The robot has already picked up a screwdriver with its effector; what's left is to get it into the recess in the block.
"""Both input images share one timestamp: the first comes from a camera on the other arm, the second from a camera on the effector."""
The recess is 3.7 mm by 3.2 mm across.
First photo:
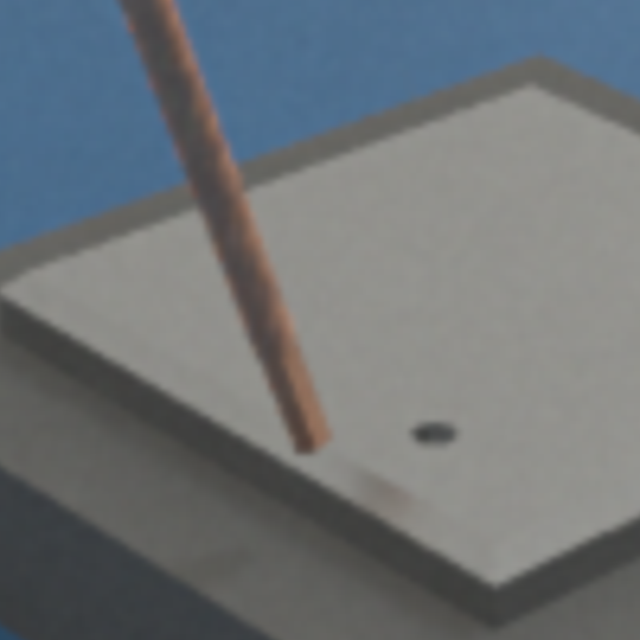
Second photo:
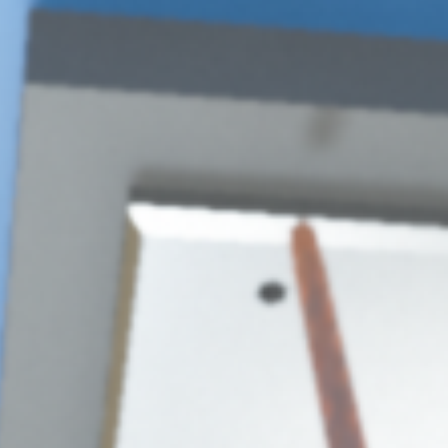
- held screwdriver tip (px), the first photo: (311, 440)
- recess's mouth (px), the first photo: (434, 433)
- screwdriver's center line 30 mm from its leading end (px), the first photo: (196, 136)
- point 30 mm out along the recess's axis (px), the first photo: (433, 63)
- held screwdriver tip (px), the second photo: (302, 234)
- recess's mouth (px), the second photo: (272, 293)
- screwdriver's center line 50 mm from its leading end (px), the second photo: (339, 411)
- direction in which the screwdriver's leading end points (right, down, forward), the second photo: [0.00, -0.31, 0.95]
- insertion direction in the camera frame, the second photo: [-0.03, -0.62, 0.78]
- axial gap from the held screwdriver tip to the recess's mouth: 3 mm
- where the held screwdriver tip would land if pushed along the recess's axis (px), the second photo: (300, 217)
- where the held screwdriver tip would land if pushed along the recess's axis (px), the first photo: (312, 473)
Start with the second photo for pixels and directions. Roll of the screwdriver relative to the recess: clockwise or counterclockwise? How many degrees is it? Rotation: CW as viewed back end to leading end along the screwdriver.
Can't tell exactly from this view: somewhere between 5° clockwise and 35° counterclockwise. I'd look again from closer, or from another side.
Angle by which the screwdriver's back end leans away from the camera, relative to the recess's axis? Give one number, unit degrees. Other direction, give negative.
-21
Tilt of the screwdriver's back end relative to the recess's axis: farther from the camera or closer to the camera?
closer
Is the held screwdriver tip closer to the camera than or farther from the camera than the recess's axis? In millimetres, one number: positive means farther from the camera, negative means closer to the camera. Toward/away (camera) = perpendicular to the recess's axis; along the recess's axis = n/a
-10
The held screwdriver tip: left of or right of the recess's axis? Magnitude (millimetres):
right, 4 mm
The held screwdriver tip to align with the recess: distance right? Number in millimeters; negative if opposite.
-4
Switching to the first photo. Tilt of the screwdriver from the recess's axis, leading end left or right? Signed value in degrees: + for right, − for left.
13
